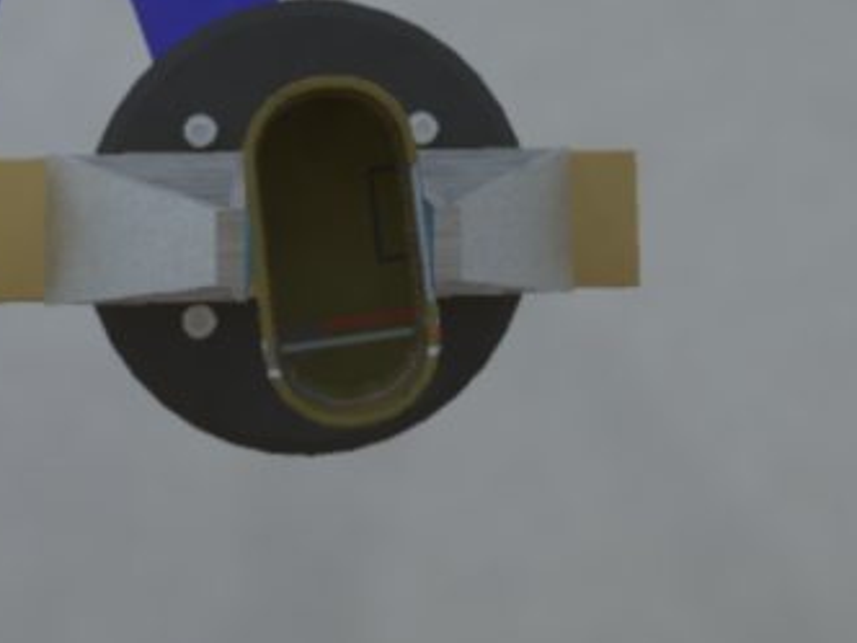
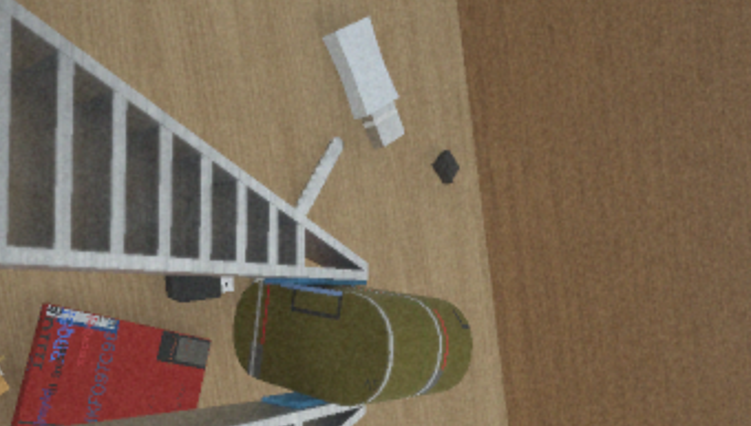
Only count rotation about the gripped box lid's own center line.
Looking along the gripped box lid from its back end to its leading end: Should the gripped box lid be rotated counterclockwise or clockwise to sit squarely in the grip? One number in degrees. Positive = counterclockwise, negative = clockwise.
6.5
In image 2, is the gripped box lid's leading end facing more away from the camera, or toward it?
away
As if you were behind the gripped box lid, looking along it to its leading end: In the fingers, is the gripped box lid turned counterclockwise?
no
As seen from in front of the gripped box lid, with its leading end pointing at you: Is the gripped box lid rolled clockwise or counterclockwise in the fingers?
counterclockwise
